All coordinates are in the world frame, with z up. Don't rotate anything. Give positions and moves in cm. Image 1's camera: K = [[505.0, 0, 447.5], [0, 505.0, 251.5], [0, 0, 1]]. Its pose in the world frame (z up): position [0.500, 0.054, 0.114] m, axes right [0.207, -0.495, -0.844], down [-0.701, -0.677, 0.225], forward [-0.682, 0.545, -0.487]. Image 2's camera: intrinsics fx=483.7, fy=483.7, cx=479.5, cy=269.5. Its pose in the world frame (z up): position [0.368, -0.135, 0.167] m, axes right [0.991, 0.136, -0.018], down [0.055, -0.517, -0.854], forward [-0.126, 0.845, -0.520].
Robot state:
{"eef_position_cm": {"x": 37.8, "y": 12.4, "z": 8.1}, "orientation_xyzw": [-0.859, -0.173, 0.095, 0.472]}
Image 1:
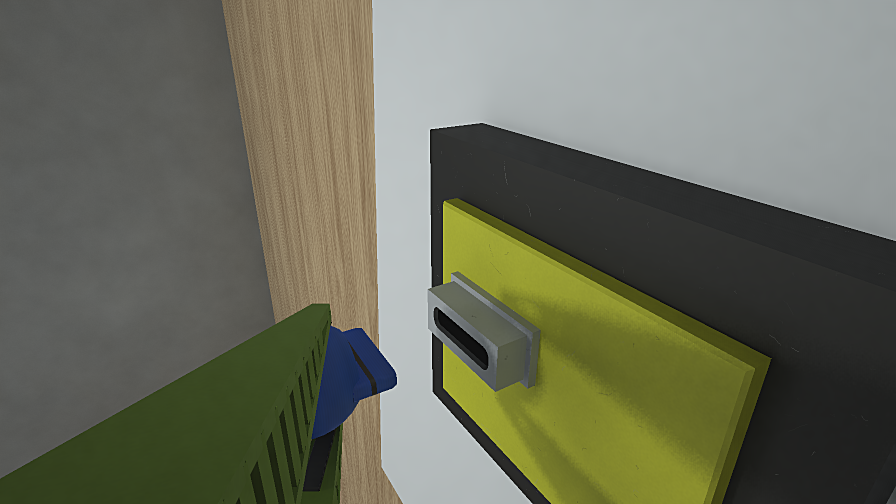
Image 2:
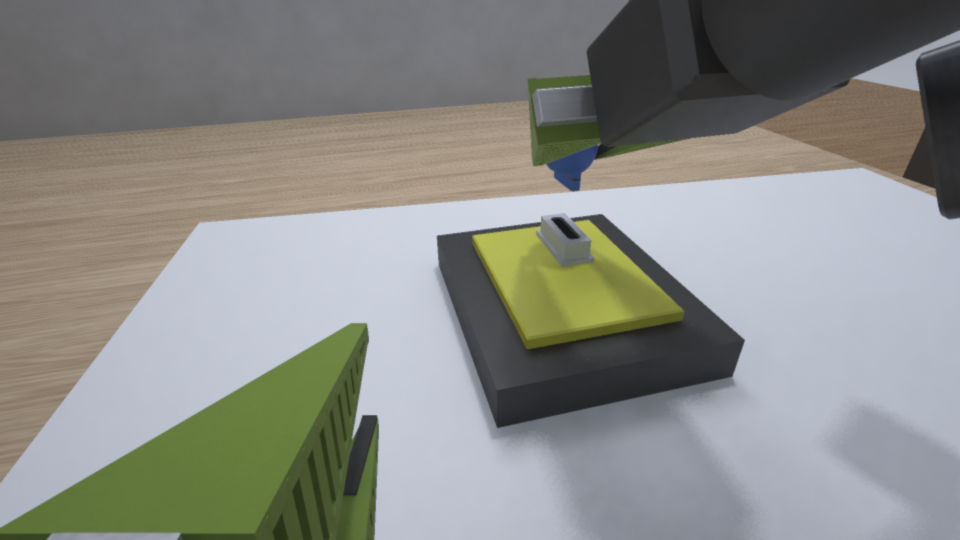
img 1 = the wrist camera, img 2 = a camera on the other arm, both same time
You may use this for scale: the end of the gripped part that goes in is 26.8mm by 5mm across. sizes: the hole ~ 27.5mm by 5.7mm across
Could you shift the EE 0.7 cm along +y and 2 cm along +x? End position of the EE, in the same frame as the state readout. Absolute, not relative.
{"x": 39.8, "y": 13.1, "z": 8.1}
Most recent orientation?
[-0.859, -0.173, 0.095, 0.472]
